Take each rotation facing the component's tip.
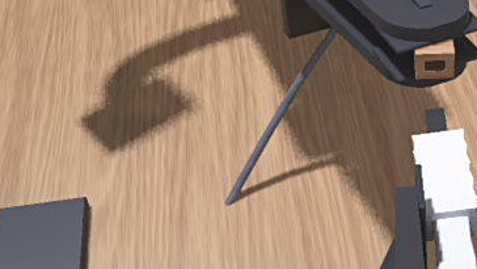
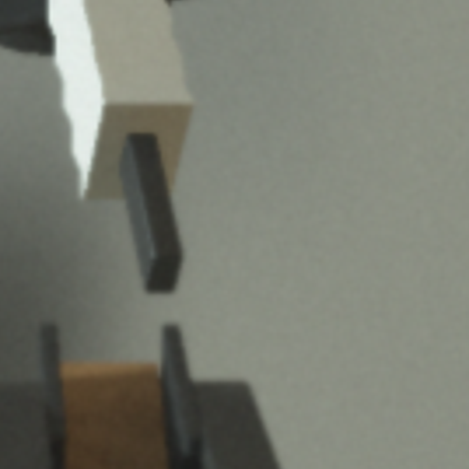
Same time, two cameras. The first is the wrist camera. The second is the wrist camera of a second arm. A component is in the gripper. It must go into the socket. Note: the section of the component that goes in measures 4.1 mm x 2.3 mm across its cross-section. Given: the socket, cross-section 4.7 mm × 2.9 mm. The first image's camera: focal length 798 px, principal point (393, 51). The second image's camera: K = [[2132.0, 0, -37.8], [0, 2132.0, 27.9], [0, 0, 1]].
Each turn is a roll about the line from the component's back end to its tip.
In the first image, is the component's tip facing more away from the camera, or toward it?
away
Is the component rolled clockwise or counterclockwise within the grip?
clockwise
